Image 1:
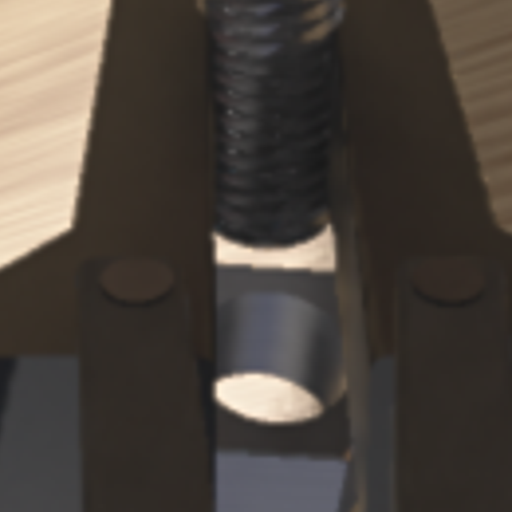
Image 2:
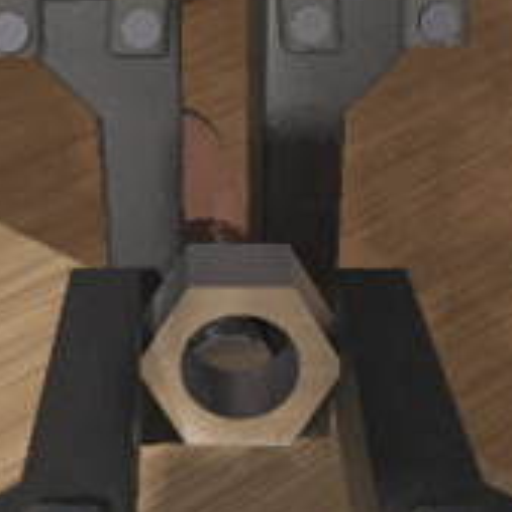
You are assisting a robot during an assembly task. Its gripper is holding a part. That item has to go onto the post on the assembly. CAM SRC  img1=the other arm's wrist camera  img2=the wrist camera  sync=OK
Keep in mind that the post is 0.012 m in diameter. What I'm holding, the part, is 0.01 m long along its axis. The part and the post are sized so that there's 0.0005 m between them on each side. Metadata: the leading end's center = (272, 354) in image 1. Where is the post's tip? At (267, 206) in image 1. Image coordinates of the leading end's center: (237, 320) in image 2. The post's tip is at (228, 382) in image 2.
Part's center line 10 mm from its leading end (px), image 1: (259, 436)
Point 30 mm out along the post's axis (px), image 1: (263, 472)
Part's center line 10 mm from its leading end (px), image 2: (240, 366)
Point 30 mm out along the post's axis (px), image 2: (263, 511)
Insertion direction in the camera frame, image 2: [-0.09, -0.22, 0.97]
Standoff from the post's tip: 6.3 mm
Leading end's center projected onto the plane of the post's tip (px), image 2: (230, 298)
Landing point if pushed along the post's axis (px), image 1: (273, 294)

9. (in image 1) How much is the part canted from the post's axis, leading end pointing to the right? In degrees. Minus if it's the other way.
6

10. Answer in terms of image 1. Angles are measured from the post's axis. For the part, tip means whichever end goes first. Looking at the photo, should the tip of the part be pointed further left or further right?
It should be pointed further left.

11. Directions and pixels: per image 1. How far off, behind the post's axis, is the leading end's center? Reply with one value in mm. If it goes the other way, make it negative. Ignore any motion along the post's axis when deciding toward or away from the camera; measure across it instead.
-10.5

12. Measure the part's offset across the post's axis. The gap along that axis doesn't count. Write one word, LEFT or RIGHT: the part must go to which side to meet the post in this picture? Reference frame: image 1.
LEFT

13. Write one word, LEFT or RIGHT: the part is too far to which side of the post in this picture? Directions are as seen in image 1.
RIGHT

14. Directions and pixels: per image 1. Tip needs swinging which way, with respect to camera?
Away from the camera.

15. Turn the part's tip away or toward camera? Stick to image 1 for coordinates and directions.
away

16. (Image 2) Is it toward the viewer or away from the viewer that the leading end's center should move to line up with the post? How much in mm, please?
10.1 mm away
